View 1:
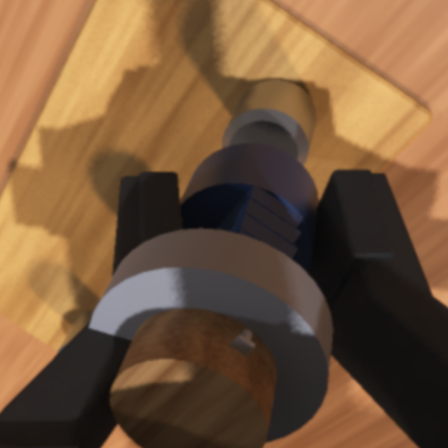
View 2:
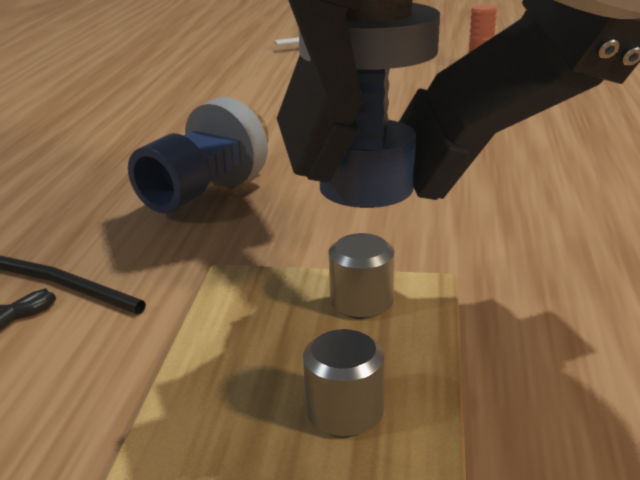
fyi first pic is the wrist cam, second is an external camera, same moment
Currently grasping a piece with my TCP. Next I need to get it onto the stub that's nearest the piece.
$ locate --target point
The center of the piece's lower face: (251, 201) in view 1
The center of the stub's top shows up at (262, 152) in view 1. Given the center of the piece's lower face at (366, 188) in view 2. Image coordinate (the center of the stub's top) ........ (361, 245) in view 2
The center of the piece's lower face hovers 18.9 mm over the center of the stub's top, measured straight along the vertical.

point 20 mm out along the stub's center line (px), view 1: (246, 197)
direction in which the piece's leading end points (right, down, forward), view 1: [0.32, -0.57, 0.76]
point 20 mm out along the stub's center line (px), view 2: (360, 183)
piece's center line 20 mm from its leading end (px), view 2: (367, 120)
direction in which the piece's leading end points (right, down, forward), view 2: [0.02, 0.88, 0.47]
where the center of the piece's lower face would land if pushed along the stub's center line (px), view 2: (366, 246)
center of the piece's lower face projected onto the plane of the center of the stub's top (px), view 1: (266, 158)

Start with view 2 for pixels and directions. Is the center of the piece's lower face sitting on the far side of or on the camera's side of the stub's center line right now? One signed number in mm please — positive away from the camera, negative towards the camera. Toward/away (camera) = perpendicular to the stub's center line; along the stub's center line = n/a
-1

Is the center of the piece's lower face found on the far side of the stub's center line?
no

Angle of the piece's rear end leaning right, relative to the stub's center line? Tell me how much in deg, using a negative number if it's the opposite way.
+1
